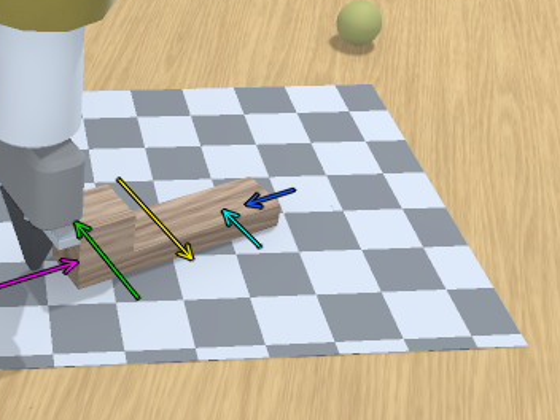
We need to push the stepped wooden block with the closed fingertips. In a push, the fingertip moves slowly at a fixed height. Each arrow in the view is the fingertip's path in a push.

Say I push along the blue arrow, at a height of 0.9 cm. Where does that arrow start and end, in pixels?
From (293, 189) to (247, 204)

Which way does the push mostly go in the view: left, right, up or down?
left

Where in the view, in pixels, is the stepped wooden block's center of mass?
(147, 228)

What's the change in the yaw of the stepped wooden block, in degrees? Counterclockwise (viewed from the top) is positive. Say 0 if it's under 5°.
0
